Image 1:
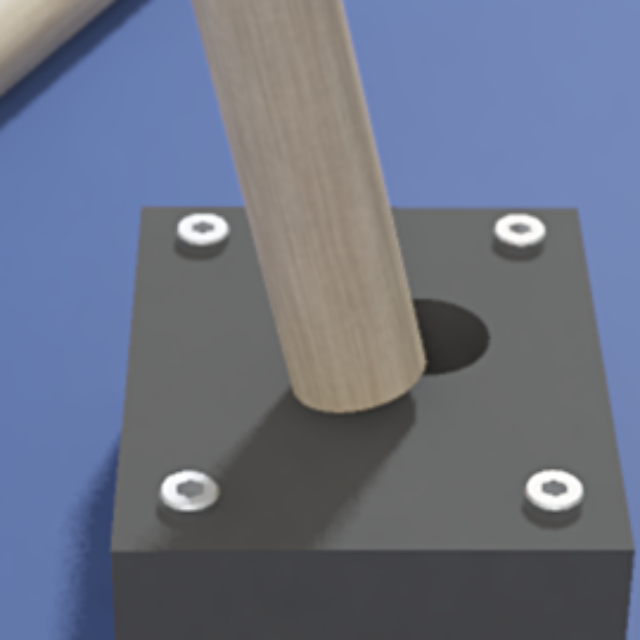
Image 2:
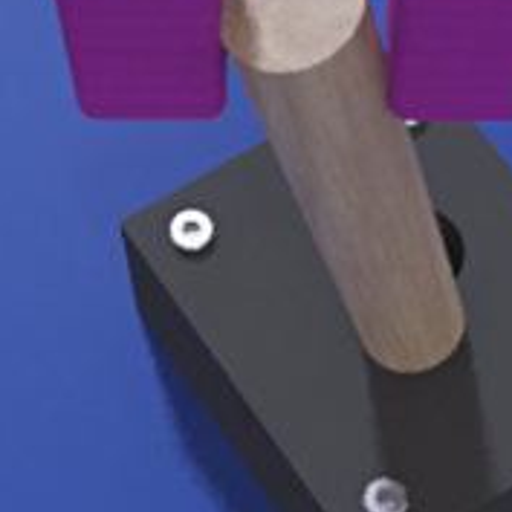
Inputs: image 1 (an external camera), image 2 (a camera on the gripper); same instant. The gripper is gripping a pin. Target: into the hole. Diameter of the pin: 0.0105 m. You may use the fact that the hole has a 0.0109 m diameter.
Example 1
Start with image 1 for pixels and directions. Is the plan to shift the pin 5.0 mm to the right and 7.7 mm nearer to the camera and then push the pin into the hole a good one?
Not yet. That move goes the wrong way. Tilt the pin's rear end 13° to the right and 3° nearer to the camera, pivoting on its tip. Shift the pin 5.0 mm to the right and 7.7 mm further from the camera. Then guide it straight in.

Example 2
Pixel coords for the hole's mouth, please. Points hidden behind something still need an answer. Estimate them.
(422, 336)

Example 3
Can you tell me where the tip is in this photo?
(358, 373)

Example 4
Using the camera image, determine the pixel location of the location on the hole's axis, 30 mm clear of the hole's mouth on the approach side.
(434, 5)

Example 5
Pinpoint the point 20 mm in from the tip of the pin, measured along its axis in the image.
(303, 149)

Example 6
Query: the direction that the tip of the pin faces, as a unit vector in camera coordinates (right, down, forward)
[0.19, 0.84, 0.50]

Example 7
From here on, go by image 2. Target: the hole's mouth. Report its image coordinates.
(412, 251)

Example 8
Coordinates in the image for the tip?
(412, 323)

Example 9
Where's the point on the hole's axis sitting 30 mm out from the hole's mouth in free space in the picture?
(434, 70)

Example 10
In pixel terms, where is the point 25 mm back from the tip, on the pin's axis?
(367, 206)

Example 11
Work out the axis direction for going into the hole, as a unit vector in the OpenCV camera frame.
[0.00, 0.30, 0.95]

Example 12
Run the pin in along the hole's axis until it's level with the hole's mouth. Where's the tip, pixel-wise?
(410, 331)

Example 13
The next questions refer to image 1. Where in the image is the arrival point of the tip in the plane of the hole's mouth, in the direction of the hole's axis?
(358, 390)
